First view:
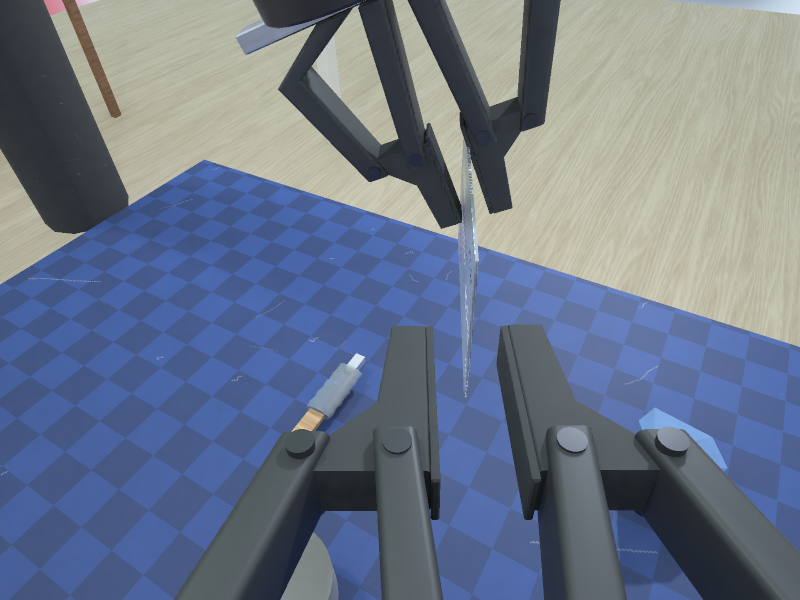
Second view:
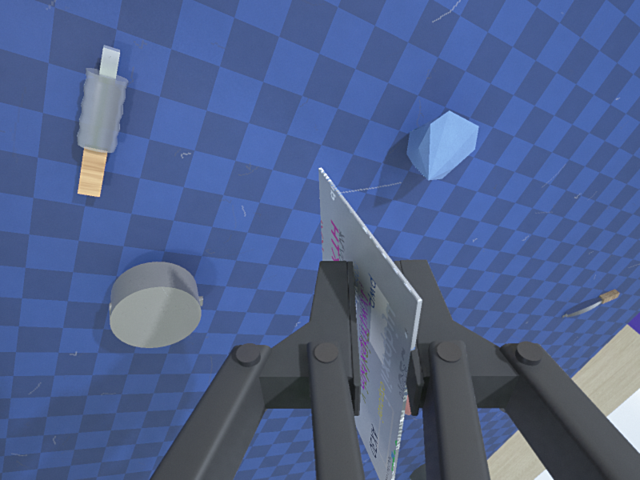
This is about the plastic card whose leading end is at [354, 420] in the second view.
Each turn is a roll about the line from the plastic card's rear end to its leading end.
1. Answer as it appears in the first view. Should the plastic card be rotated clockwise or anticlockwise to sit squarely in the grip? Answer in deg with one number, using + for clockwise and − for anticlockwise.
-20
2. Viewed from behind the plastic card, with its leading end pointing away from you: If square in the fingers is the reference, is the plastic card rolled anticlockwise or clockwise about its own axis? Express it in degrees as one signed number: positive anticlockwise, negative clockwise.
20
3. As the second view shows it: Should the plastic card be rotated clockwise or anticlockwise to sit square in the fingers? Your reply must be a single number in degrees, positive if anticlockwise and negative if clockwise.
-20
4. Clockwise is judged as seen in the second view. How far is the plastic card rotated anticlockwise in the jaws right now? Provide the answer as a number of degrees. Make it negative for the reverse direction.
20
